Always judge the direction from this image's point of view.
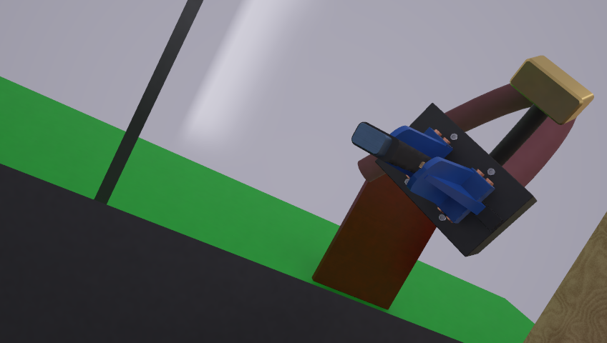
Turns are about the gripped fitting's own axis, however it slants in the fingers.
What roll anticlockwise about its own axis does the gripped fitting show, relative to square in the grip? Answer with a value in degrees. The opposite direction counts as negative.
16.1
